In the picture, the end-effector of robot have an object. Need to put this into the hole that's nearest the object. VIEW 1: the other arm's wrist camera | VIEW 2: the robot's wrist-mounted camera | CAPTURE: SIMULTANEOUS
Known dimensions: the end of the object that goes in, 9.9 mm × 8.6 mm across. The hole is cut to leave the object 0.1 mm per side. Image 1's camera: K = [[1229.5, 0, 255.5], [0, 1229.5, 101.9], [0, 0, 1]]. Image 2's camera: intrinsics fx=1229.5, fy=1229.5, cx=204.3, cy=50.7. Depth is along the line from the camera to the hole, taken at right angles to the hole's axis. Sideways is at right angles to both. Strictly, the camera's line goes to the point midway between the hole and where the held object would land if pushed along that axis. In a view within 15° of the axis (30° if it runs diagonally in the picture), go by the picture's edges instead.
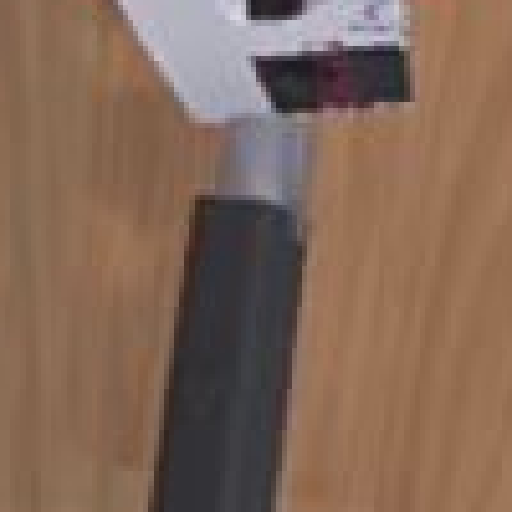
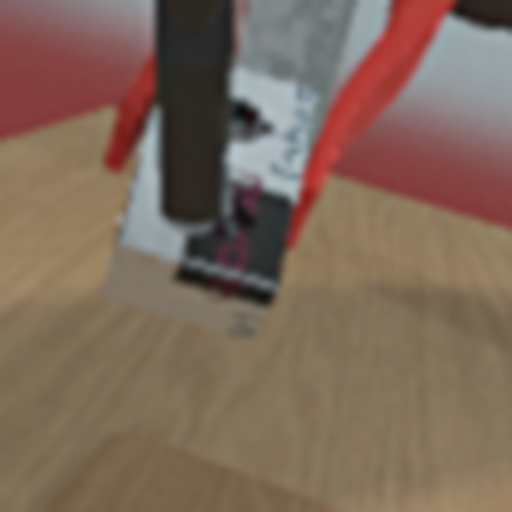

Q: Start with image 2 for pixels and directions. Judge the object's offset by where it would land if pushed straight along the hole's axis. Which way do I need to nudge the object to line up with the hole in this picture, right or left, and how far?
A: Right, 3.8 mm
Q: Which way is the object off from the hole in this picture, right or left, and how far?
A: Left, 3.8 mm
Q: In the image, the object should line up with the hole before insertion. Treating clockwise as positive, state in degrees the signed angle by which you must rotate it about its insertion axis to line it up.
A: +12°
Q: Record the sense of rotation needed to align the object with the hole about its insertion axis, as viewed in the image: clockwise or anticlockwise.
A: clockwise
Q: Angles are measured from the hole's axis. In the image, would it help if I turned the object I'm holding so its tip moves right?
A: No
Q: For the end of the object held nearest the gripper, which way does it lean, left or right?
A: left
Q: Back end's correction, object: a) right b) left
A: a
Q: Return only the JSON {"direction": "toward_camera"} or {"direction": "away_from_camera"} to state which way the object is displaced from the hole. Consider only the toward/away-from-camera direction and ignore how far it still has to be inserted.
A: {"direction": "toward_camera"}
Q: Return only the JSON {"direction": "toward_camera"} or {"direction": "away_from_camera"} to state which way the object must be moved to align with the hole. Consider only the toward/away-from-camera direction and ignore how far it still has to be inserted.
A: {"direction": "away_from_camera"}
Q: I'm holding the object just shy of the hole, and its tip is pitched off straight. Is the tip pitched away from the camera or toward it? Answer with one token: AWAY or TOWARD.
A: AWAY
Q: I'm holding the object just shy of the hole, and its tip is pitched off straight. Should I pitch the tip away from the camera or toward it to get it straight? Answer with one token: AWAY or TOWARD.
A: TOWARD
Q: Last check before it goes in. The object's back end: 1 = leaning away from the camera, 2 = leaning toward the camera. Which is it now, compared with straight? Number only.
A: 2
